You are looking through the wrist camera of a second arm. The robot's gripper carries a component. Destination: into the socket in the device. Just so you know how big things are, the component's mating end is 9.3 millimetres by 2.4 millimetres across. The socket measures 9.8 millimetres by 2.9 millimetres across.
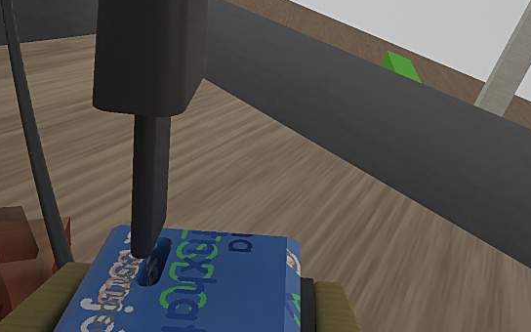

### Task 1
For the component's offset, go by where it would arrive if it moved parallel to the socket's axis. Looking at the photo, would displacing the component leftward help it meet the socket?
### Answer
No

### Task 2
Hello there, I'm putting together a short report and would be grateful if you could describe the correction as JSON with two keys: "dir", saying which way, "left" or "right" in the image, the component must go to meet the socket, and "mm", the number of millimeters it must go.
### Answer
{"dir": "right", "mm": 0.6}

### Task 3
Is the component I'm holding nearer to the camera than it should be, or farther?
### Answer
It's nearer than it should be.

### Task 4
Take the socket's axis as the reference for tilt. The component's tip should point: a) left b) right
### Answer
b

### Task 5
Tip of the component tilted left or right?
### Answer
Left
